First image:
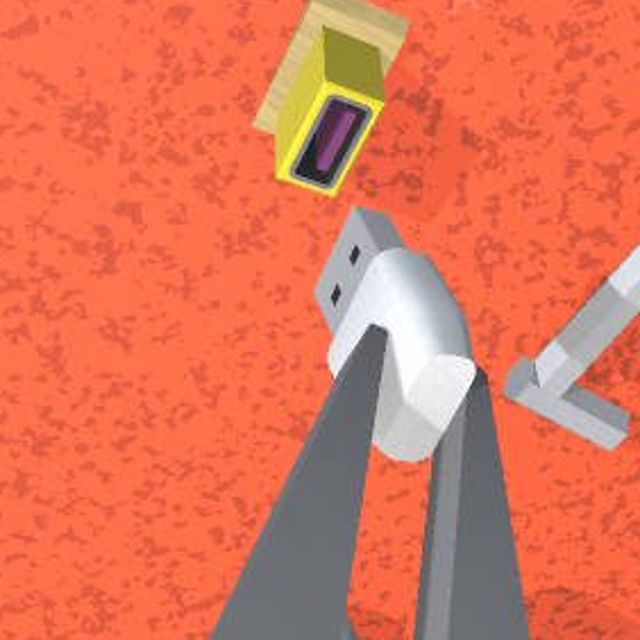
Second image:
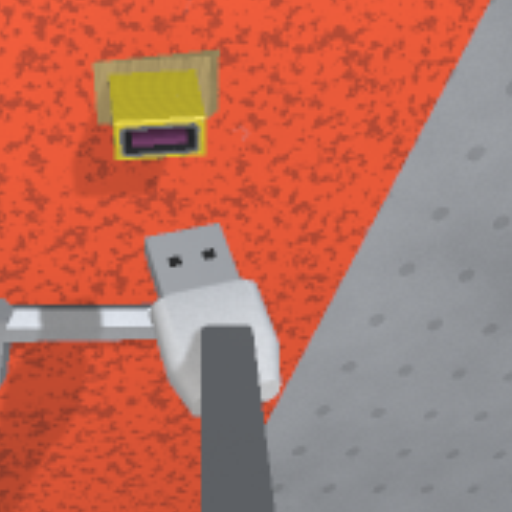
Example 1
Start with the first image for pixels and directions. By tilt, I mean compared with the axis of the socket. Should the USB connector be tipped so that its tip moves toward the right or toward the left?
Its tip should move toward the right.
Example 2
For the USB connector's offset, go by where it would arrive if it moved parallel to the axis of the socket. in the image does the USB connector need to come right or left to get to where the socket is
left
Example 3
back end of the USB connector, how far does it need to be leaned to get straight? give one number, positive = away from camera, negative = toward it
+4°
